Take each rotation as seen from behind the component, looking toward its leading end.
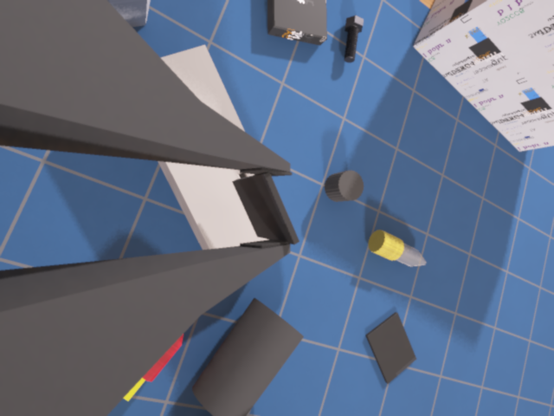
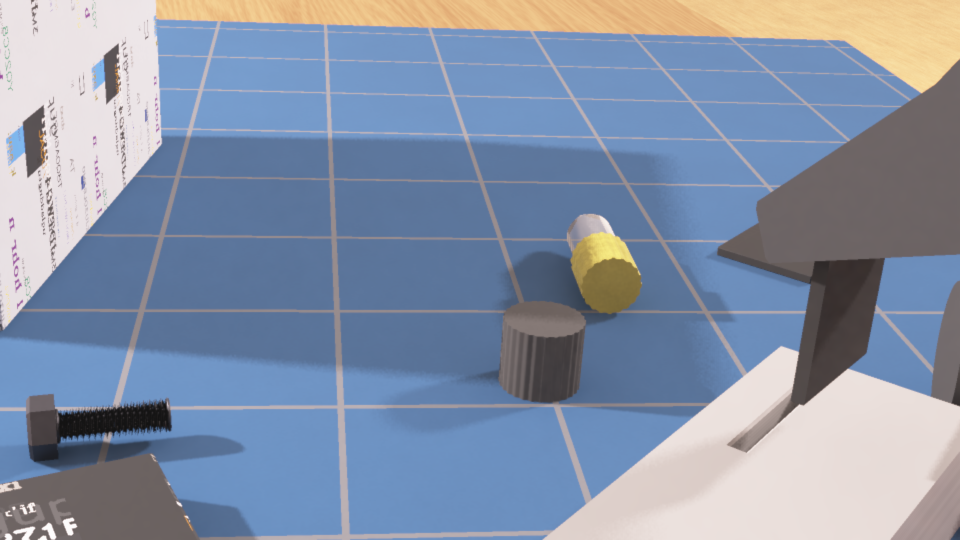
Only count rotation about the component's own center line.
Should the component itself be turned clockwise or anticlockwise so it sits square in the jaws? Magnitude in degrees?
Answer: 26° clockwise

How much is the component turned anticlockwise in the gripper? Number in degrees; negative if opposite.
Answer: 26
